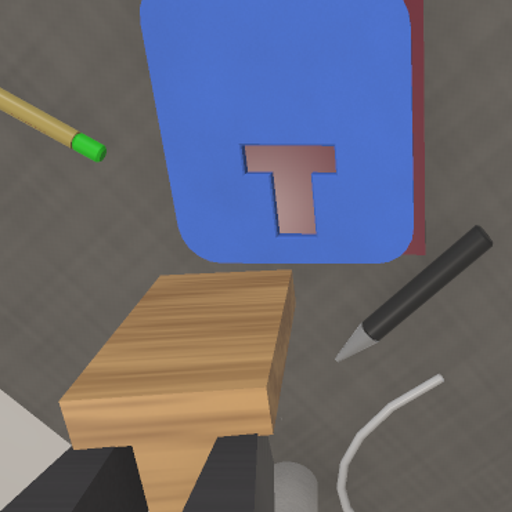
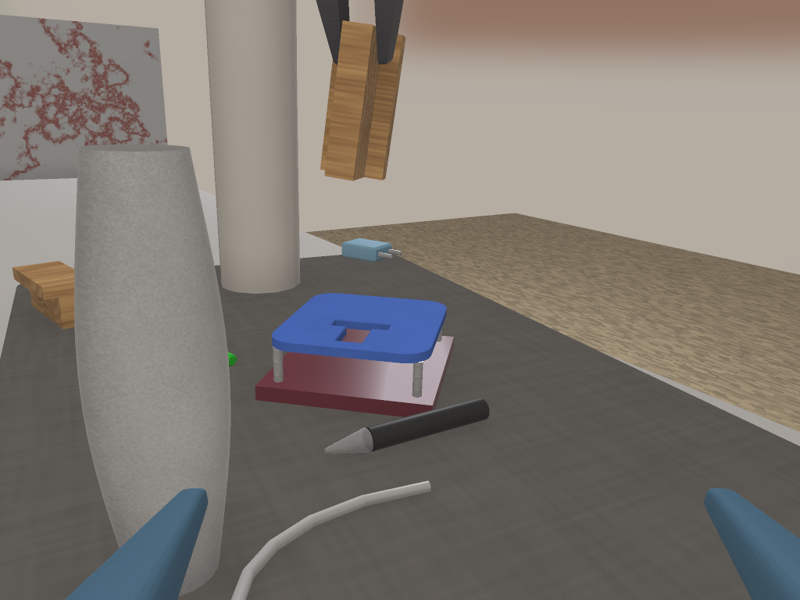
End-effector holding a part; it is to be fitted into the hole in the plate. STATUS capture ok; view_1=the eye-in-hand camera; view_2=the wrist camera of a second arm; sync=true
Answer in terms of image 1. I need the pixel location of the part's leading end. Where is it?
[236, 331]

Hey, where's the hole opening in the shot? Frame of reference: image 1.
[292, 192]

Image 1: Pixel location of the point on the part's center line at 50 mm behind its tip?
[201, 427]

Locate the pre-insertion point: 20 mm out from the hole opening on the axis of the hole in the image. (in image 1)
[281, 205]

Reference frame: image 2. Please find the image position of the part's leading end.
[347, 175]

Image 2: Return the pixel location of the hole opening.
[356, 331]

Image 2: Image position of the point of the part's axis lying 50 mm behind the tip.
[361, 67]

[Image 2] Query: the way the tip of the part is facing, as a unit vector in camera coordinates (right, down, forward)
[-0.15, 0.95, 0.29]

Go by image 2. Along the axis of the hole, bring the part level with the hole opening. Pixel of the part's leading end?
[346, 342]

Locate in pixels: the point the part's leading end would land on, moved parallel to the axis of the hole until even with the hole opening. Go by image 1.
[295, 240]

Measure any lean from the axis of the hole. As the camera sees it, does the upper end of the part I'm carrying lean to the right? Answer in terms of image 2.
Yes

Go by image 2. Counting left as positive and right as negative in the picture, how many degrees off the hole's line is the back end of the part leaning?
-7°

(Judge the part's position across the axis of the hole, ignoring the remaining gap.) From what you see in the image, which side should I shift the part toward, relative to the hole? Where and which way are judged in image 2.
The right

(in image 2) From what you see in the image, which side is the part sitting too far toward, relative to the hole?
The left

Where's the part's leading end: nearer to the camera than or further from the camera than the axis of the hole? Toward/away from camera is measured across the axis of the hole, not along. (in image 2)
Nearer

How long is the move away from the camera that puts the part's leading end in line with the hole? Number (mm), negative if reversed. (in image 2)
17

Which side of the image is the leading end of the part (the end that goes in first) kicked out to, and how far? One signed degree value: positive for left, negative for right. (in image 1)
7°

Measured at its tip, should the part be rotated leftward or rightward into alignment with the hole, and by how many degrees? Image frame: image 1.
Rightward, 7°
